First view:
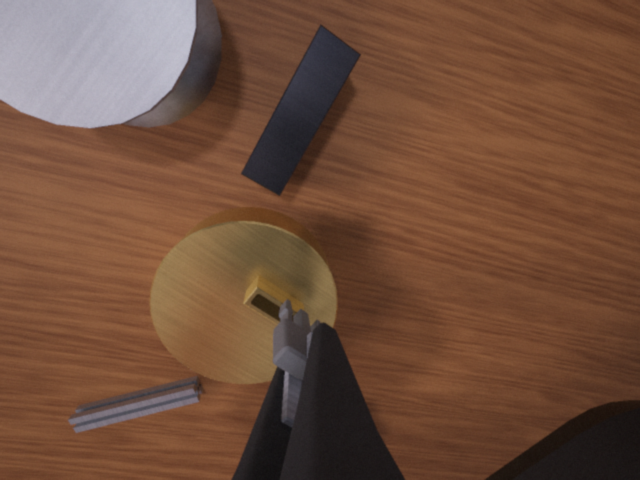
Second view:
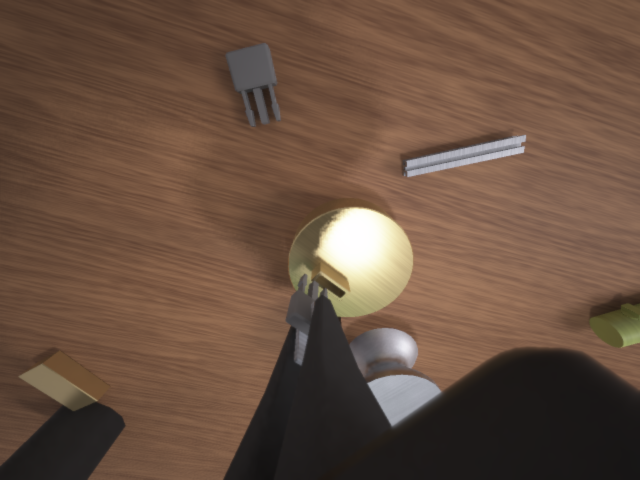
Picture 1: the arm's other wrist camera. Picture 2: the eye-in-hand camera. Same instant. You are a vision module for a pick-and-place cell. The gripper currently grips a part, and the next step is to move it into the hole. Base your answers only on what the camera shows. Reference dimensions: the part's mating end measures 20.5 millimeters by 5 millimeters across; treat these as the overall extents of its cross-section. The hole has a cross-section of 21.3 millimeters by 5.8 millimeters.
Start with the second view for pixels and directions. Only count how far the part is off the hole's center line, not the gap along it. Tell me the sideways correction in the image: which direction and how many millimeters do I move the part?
Right, 10.8 mm

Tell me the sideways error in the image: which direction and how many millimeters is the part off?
Left, 10.8 mm
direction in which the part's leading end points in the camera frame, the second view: [0.04, -0.41, 0.91]
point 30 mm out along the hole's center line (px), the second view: [333, 321]

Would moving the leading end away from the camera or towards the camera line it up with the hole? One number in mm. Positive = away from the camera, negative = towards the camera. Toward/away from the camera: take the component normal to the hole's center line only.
2.2

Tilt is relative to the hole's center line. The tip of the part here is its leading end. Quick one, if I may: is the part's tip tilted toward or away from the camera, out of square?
Toward
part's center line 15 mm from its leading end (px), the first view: [303, 334]
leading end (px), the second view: [313, 283]
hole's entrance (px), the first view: [274, 311]
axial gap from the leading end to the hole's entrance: 0.3 mm
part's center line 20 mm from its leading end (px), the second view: [311, 306]
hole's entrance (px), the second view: [330, 286]
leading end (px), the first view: [300, 314]
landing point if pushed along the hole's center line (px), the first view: [300, 314]
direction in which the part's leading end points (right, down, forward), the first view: [-0.13, -0.29, 0.95]
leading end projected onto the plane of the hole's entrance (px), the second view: [313, 283]

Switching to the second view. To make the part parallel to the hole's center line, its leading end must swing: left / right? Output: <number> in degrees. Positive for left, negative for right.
1

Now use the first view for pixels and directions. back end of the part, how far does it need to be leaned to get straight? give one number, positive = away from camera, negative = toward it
+2°

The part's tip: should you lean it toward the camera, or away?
toward

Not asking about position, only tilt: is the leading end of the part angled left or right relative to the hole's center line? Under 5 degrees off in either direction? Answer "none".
none
